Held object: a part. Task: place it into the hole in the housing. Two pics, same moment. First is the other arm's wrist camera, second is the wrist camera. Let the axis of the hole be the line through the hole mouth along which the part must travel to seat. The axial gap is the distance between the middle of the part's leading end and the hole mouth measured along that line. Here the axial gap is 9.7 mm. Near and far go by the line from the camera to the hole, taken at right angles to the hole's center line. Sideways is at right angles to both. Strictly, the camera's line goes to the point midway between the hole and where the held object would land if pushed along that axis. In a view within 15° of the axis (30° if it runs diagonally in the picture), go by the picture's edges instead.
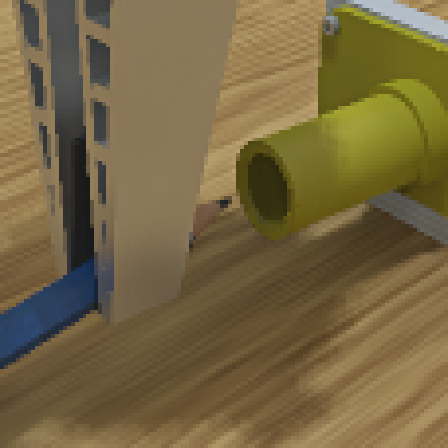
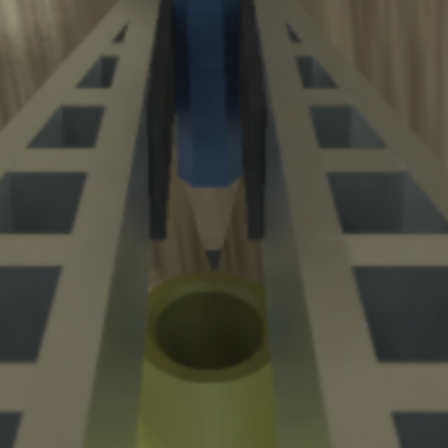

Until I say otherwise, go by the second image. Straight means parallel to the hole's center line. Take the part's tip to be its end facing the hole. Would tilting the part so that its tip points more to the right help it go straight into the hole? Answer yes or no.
no
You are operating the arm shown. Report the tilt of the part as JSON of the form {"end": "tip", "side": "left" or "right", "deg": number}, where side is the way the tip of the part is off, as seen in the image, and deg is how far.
{"end": "tip", "side": "right", "deg": 2}
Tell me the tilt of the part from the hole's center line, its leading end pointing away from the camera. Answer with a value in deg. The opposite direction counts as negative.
-9
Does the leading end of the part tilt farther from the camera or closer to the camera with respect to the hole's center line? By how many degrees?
closer, 9°
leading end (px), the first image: (230, 199)
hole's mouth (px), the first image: (264, 189)
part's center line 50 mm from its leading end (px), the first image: (43, 315)
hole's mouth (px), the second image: (209, 322)
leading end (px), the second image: (214, 268)
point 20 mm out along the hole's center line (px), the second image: (209, 205)
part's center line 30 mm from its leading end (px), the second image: (207, 65)
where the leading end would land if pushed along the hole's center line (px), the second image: (214, 324)
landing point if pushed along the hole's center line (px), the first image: (262, 186)
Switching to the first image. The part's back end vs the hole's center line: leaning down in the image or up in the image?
down
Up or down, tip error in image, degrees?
Up 9°
